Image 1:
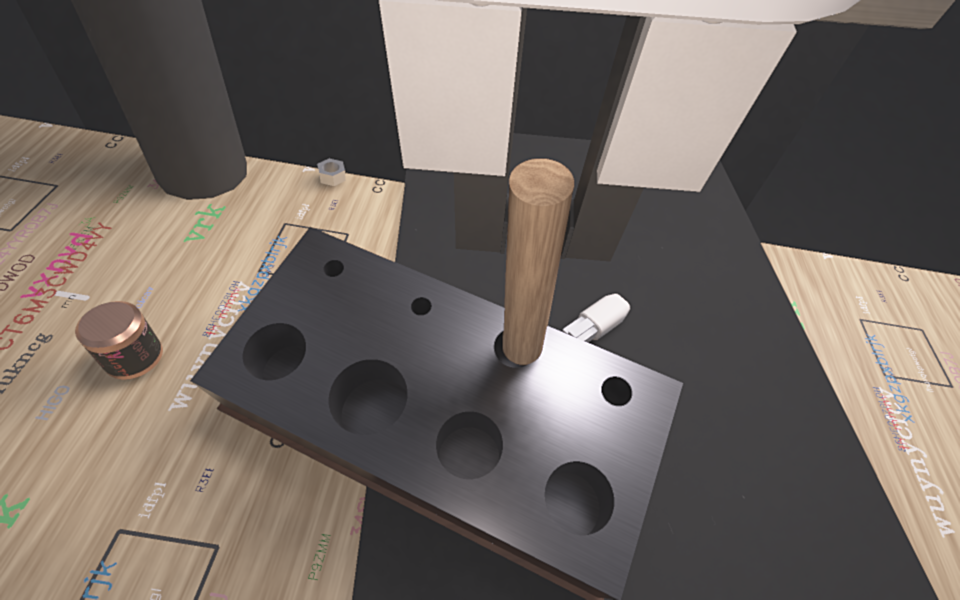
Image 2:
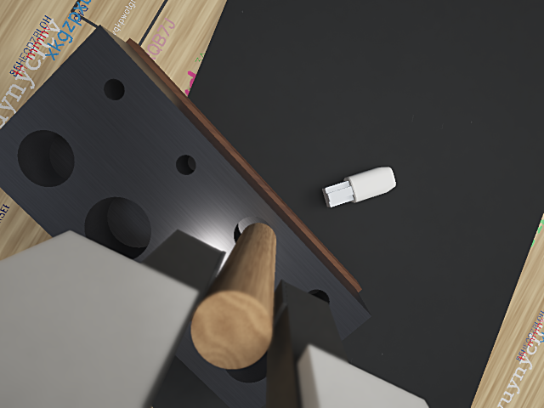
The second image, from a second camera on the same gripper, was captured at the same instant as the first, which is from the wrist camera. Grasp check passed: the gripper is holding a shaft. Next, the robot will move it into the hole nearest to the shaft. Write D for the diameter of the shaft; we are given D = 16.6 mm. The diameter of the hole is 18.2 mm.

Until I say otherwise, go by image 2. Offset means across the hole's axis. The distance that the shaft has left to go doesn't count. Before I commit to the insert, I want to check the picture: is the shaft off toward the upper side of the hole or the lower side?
It's off toward the lower side in the picture.
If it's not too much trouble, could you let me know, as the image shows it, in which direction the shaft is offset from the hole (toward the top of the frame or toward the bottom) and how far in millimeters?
Toward the bottom of the frame, 1.7 mm
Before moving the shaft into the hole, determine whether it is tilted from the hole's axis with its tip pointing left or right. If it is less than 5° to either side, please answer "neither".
neither
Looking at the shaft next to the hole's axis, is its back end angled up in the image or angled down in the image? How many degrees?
Up, 4°
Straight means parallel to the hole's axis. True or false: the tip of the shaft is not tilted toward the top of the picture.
True
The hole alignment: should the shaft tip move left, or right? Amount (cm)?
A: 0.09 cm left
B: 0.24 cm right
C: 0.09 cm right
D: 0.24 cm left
D
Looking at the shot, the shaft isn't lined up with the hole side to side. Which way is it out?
Right
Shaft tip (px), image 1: (522, 346)
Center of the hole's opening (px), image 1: (515, 347)
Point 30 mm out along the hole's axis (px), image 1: (522, 314)
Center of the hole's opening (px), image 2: (253, 235)
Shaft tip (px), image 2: (258, 240)
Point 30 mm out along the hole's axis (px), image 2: (249, 255)
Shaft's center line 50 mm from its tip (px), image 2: (249, 270)
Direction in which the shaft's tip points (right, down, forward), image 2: [0.02, -0.10, 1.00]
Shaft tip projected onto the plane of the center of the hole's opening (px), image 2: (258, 239)
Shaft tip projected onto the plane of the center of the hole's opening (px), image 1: (522, 348)
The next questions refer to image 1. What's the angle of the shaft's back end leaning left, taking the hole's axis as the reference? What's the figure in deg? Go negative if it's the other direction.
3
